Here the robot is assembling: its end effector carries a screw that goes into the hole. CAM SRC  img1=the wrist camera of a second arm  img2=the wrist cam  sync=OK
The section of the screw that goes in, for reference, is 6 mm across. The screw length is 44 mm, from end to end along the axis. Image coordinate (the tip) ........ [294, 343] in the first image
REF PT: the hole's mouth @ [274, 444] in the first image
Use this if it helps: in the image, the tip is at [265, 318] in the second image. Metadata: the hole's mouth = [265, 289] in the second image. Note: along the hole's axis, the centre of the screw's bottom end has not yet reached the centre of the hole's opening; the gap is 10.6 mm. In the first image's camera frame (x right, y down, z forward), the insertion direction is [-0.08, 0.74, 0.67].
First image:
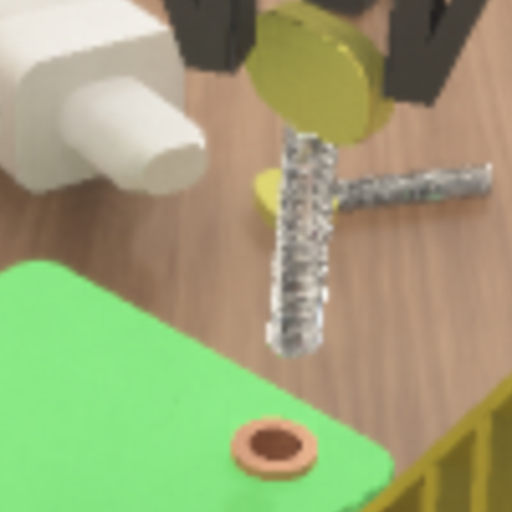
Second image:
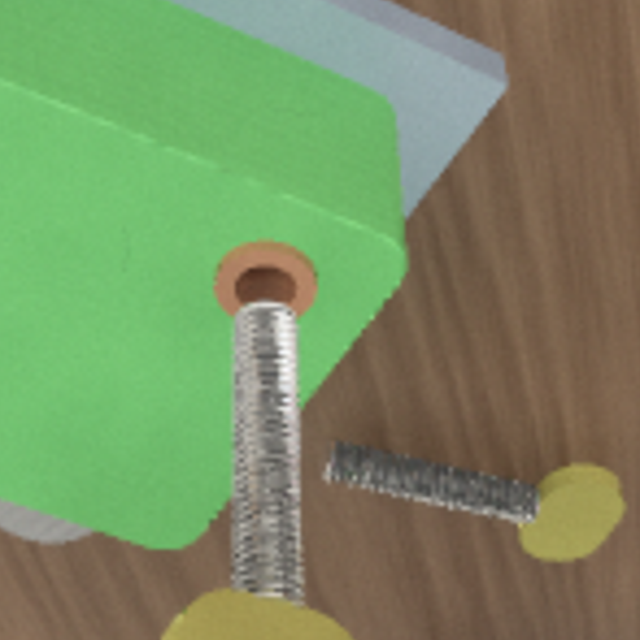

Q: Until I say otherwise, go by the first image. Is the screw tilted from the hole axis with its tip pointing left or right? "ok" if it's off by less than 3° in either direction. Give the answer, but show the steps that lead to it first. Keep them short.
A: Tip at [294, 343]
30 mm back along its center line: [311, 131]
If it were straight, that would be at [314, 114]
The difference has a component of 1.1 px left
At about 9.48 px/mm, that's 1.1 / 9.48 = 0.1 mm
Its back end leans asin(0.1 / 30) = 0° that way
Answer: ok

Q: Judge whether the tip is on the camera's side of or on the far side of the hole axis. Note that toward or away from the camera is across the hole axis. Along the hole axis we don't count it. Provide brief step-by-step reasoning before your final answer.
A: The first image: tip at [294, 343], hole at [274, 444]
The second image: tip at [265, 318], hole at [265, 289]
Let g be the gap along the axis, d the offset away from the first image's camera, and s the offset to the right in the first image
s ≈ 1.2 mm
In the first image it looks 11.9 mm out along the axis: 0.79 g + 0.62 d = 11.9
In the second image it looks 2.8 mm out along the axis: 0.68 g - 0.72 d - 0.14 s = 2.8
Solving: g = 10.5 mm, d = 5.8 mm
Answer: far side

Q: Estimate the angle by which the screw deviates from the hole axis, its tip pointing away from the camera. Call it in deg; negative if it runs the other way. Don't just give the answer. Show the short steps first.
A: Tip at [294, 343]
30 mm back along its center line: [311, 131]
If it were straight, that would be at [314, 114]
The difference has a component of 15.6 px towards the camera
At about 4.36 px/mm, that's 15.6 / 4.36 = 3.6 mm
Its back end leans asin(3.6 / 30) = 7° that way, so its tip points away from the camera
Answer: 7
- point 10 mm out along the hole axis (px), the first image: [280, 375]
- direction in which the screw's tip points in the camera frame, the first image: [-0.07, 0.66, 0.75]
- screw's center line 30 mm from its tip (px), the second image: [267, 598]
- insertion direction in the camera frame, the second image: [0.01, -0.73, 0.68]
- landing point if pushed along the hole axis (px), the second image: [267, 244]
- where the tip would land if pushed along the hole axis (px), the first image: [287, 415]

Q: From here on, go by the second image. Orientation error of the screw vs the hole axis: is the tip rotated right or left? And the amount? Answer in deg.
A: left, 1°
